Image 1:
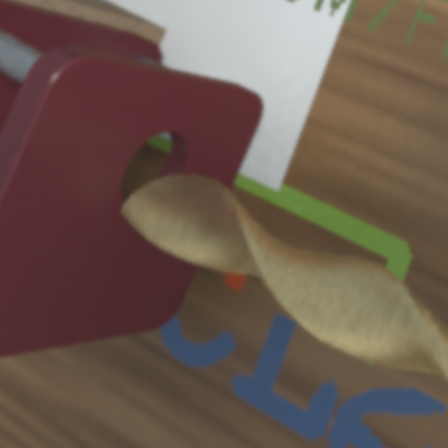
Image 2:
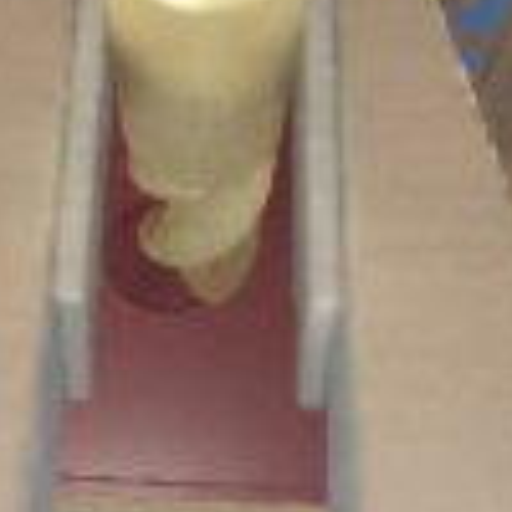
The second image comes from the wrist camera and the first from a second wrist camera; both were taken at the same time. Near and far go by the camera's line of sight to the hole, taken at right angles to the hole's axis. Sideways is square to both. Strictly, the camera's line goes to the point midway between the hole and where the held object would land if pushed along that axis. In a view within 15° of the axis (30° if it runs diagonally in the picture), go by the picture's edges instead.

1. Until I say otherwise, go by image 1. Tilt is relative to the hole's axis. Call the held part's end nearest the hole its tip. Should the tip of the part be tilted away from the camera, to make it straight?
No
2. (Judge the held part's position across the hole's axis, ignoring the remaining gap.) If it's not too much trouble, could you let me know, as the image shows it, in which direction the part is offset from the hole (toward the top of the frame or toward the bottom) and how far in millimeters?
Toward the bottom of the frame, 3.3 mm
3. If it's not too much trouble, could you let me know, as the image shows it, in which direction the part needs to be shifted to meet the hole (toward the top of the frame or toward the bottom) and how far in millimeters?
Toward the top of the frame, 3.3 mm
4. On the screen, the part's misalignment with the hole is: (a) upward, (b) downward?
(b) downward
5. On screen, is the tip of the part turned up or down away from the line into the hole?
down
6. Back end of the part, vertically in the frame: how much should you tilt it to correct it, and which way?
2°, down
